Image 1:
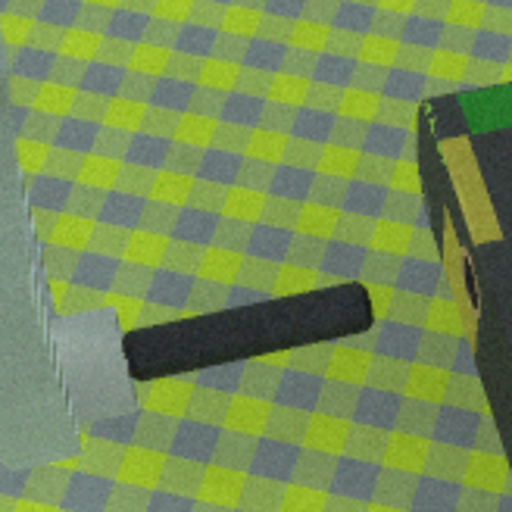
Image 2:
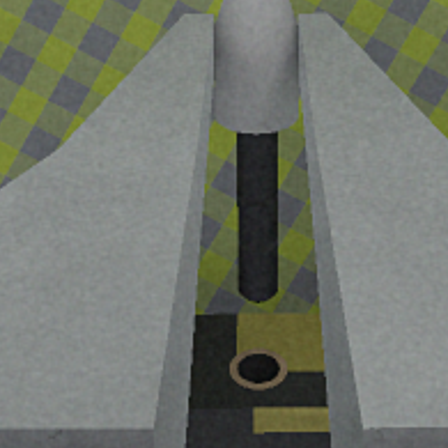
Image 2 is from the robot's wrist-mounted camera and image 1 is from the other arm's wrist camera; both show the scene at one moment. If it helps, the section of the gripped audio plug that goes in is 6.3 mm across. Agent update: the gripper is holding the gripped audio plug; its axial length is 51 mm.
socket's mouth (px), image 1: [470, 282]
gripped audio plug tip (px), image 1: [369, 304]
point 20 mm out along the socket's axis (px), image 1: [313, 316]
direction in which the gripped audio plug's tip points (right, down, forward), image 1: [0.96, -0.23, 0.16]
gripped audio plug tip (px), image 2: [258, 293]
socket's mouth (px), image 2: [258, 368]
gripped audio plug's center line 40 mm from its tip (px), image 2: [256, 51]
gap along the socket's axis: 12.9 mm
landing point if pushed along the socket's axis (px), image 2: [258, 368]
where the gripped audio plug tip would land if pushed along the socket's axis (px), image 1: [470, 282]

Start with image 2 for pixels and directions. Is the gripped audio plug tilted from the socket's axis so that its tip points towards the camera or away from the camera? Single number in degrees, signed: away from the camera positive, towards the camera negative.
0.0

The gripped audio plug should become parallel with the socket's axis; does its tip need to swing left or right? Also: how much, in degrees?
left, 0.2°
